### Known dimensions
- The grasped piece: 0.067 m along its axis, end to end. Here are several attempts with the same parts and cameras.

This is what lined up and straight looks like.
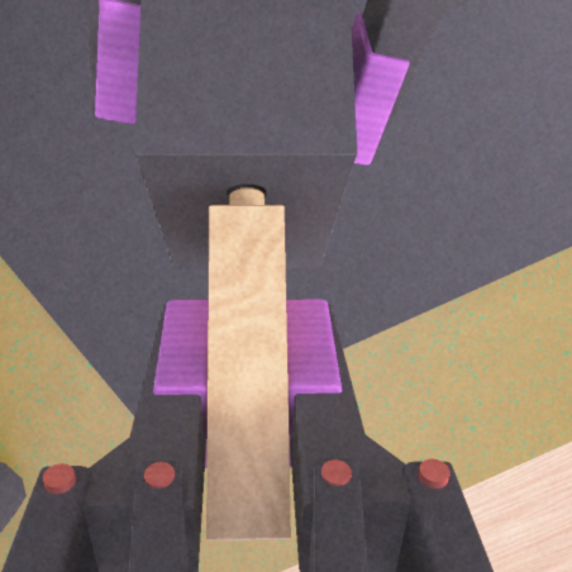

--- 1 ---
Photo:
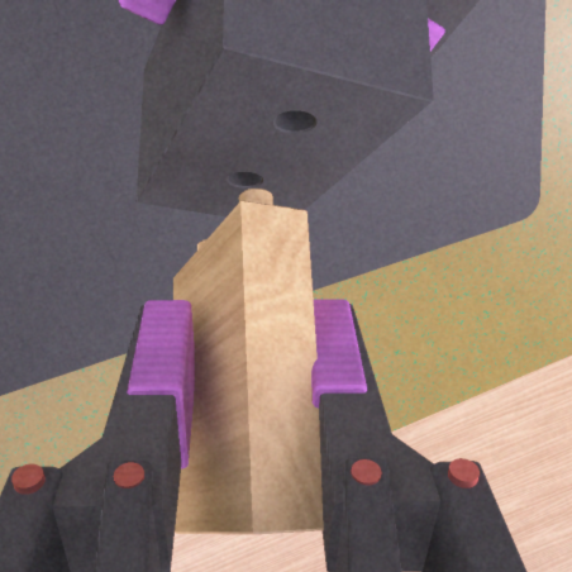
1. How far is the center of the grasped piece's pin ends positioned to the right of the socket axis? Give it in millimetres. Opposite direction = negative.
-7.7
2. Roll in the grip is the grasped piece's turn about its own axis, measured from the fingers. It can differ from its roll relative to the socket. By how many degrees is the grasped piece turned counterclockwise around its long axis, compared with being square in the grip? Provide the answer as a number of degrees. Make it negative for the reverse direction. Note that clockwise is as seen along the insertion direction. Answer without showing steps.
-22
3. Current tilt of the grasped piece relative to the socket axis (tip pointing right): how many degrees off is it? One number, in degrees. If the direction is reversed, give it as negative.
-3
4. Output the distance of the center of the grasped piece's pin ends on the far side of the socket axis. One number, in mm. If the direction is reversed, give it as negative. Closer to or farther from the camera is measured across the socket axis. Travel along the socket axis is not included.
13.5
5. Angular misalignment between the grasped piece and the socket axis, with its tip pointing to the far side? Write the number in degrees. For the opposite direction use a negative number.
2
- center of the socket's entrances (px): (267, 153)
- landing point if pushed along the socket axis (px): (232, 180)

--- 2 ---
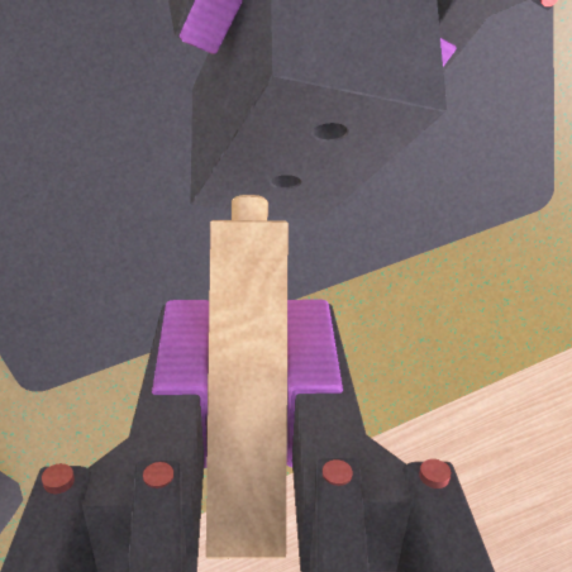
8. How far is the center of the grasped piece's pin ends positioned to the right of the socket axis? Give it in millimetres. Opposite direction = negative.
-13.5
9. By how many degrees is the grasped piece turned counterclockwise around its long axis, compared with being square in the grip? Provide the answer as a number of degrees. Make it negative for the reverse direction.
0
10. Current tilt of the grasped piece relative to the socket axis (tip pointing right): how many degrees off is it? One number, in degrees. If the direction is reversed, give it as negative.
1
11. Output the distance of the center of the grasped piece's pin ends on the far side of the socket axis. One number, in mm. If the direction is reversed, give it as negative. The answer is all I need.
-15.4
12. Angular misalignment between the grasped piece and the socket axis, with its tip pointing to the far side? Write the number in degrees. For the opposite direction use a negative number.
-10
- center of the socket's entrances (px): (306, 159)
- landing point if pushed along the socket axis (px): (248, 128)

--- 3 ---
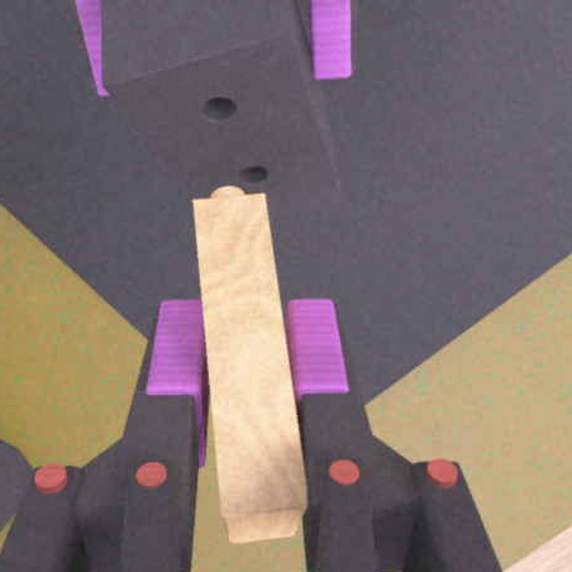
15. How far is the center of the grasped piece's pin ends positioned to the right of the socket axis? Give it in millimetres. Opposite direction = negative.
-4.0
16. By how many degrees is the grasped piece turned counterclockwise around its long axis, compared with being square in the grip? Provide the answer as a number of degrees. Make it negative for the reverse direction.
0
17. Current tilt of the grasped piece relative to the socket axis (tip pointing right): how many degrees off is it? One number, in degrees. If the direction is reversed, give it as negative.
-1
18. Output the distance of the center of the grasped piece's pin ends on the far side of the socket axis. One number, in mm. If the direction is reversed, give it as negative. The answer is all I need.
1.0
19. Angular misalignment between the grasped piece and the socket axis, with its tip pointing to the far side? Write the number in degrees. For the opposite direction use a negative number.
0
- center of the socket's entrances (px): (237, 145)
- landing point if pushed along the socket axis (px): (221, 149)

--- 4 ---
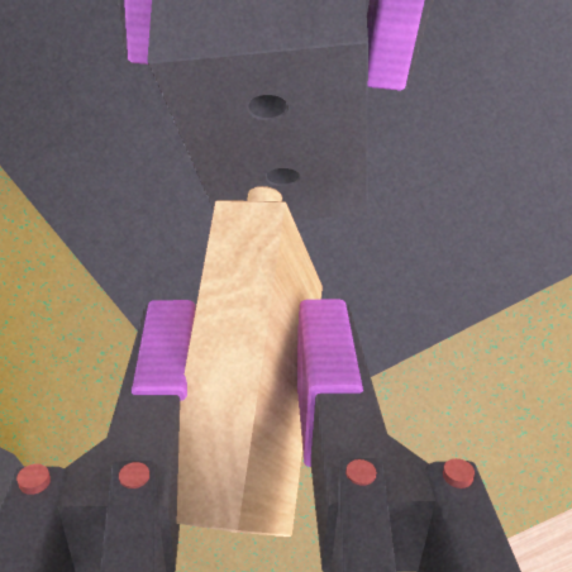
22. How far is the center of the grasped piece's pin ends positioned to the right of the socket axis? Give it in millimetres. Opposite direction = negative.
0.7
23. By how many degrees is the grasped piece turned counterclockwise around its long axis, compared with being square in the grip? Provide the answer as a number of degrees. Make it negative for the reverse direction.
15
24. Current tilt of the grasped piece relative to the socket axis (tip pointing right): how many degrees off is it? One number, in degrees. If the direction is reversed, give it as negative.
8
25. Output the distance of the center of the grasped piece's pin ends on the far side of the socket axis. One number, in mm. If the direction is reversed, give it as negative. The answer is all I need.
8.1
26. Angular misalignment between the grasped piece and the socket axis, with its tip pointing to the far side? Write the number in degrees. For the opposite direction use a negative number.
-2
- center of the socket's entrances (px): (275, 145)
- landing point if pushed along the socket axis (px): (279, 165)

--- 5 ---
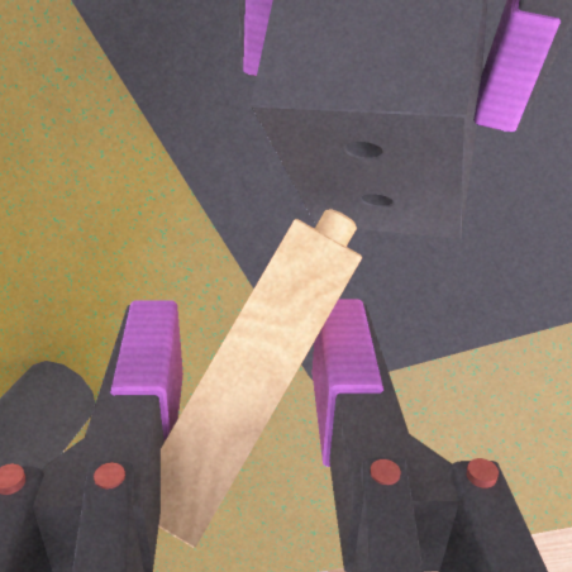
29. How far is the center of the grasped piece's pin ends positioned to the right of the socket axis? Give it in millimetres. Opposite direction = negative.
-5.6
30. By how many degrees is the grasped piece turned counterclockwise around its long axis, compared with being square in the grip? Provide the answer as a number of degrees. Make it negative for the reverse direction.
3
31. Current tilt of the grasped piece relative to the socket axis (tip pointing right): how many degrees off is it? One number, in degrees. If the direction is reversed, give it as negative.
20
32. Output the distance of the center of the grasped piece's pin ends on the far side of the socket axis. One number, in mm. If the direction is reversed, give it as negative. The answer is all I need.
-4.9
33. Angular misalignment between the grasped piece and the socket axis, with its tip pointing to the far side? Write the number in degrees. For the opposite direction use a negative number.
-6
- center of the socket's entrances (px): (371, 178)
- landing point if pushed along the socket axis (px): (348, 165)

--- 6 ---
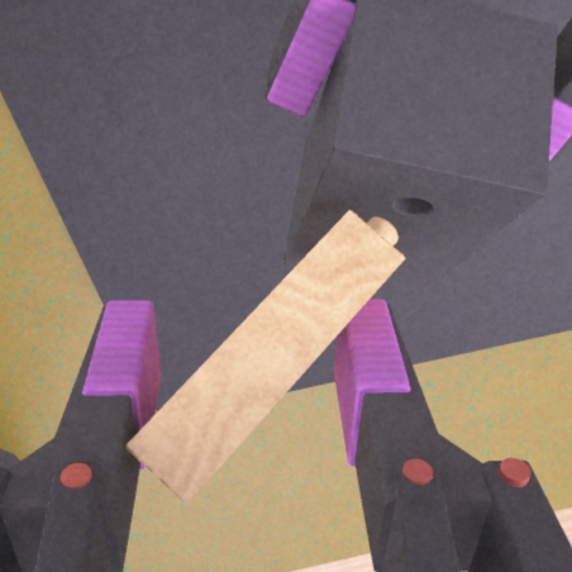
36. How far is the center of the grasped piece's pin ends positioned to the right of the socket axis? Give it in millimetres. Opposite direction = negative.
-4.8
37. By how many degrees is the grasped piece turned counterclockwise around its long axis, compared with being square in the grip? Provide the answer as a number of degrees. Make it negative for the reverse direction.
-7
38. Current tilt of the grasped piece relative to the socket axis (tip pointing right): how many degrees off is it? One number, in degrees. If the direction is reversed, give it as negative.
31
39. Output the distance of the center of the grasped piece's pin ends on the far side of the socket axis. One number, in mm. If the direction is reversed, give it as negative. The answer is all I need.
0.7
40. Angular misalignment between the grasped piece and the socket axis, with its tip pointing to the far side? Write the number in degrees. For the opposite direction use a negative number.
8
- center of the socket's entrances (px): (393, 231)
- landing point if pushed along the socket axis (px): (371, 230)

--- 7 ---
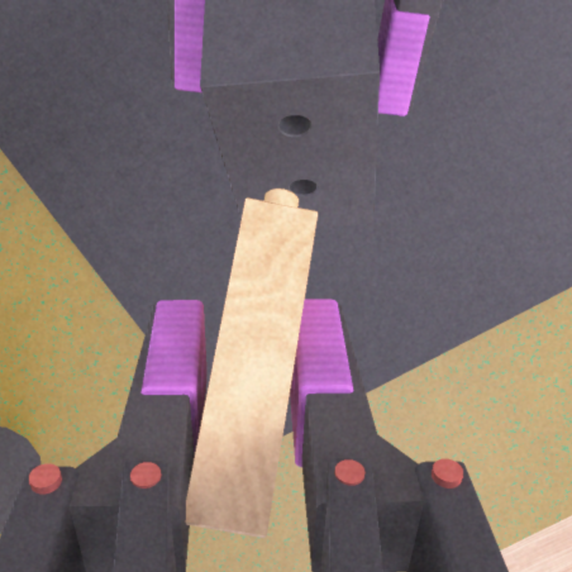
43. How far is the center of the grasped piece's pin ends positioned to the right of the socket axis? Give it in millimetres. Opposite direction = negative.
-6.0
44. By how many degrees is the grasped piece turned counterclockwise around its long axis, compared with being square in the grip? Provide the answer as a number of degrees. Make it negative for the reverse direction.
-4
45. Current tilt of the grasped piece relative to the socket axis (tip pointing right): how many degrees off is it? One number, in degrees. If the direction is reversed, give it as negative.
9
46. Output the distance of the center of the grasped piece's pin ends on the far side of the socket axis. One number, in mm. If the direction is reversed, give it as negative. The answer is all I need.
-15.9
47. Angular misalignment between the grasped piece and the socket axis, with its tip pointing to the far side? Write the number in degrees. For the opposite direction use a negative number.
-5
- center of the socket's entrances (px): (299, 159)
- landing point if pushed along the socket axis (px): (275, 121)
